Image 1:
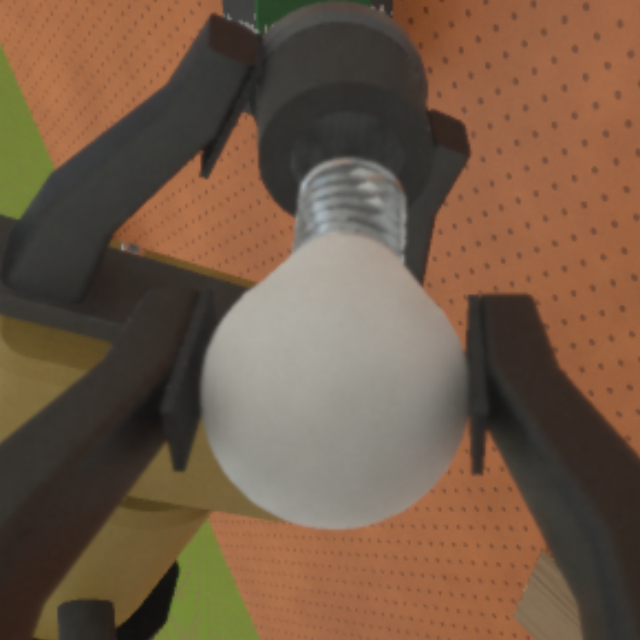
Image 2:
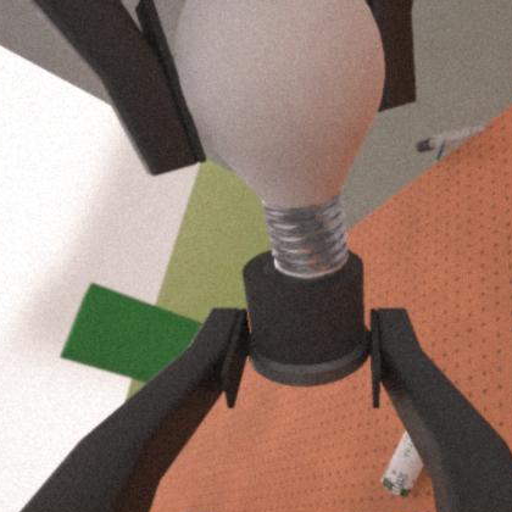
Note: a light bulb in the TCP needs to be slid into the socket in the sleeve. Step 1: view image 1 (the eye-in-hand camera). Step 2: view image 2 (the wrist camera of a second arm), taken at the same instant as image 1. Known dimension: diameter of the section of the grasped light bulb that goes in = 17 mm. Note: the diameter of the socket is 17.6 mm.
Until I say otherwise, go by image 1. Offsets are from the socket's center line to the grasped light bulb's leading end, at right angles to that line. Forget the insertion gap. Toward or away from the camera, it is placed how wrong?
Too far away from the camera

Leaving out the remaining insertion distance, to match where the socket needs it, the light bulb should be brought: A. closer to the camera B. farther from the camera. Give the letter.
A

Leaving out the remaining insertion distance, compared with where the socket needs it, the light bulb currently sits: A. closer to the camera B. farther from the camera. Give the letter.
B

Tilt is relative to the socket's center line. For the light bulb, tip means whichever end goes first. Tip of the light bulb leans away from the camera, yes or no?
No

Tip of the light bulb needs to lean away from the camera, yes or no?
Yes

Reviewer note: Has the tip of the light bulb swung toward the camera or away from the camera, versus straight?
The tip has swung 6° toward the camera.

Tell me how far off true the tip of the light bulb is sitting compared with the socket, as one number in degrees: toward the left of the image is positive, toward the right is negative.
-8°

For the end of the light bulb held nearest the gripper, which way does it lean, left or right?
left
